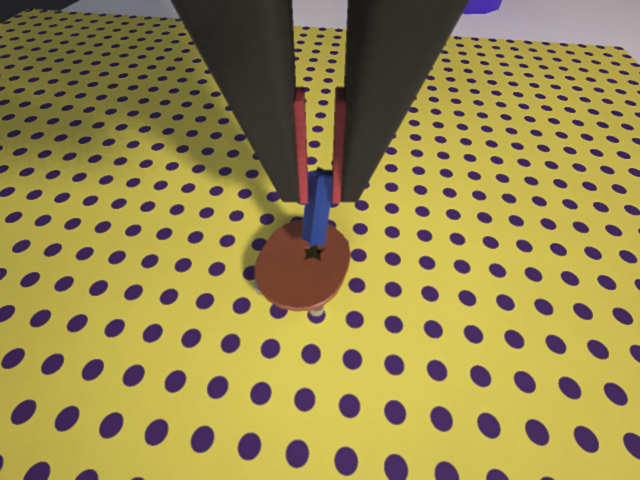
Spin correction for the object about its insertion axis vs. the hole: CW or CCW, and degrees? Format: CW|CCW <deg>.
CW 21

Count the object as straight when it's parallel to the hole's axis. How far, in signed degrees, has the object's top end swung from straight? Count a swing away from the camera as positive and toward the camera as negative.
+15°

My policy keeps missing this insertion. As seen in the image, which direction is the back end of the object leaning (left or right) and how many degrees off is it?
Right, 6 degrees

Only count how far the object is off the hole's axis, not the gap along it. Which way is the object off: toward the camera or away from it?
Away from the camera, 0.9 mm.

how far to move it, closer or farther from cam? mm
closer, 0.9 mm
